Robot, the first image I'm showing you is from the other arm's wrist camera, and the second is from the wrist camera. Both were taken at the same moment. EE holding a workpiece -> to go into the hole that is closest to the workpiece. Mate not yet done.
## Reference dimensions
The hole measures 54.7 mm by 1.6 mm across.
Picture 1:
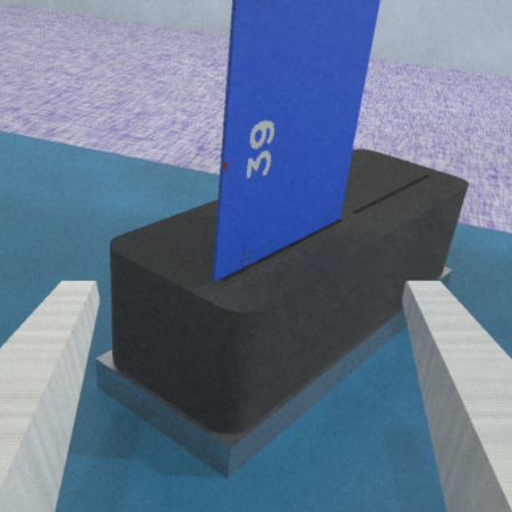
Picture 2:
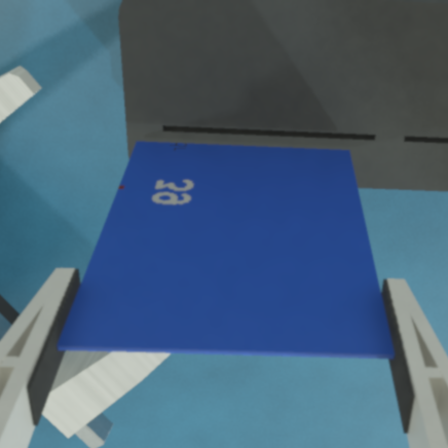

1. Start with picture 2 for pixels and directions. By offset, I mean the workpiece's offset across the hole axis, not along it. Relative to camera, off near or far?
Far
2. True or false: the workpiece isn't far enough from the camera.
False
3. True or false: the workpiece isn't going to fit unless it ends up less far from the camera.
True
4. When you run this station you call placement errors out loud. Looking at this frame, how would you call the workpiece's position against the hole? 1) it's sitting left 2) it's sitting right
1
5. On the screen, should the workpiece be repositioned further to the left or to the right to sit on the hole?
It should be repositioned further to the right.
